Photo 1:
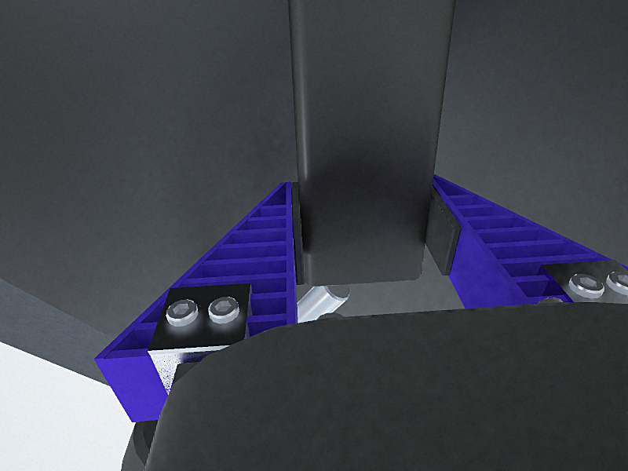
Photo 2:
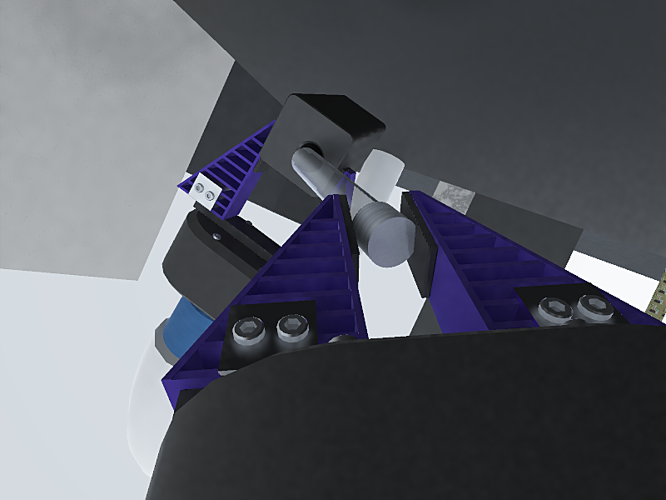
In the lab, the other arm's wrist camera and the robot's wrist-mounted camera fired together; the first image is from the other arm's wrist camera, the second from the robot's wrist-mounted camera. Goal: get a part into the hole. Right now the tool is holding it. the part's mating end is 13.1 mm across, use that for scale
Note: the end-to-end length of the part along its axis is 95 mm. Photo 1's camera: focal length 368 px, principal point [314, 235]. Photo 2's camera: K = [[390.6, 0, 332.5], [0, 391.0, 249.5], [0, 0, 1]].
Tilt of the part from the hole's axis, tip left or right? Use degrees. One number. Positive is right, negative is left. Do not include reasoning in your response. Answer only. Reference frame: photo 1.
36
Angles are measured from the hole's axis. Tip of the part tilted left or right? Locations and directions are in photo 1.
Right
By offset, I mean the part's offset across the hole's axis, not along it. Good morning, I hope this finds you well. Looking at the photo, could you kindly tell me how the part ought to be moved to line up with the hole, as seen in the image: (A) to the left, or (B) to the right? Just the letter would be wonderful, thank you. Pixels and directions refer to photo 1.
B
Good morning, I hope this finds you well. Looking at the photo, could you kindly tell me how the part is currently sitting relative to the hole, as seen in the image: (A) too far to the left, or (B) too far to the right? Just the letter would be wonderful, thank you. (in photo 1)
A
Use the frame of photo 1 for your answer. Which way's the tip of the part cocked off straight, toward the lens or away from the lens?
Toward
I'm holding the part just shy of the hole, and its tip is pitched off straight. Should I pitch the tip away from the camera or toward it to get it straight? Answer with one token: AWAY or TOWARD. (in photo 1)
AWAY
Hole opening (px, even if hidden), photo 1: [343, 257]
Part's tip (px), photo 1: [337, 285]
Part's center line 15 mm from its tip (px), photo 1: [316, 305]
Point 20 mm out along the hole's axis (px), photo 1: [343, 300]
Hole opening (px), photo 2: [309, 156]
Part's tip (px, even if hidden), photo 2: [304, 160]
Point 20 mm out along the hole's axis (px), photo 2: [294, 162]
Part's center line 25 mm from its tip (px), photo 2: [319, 174]
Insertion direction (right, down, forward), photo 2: [0.30, -0.34, 0.89]
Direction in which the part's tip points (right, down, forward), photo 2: [-0.33, -0.44, 0.84]
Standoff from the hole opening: 13.6 mm
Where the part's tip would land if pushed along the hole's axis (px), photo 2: [314, 157]
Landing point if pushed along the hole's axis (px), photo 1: [337, 256]
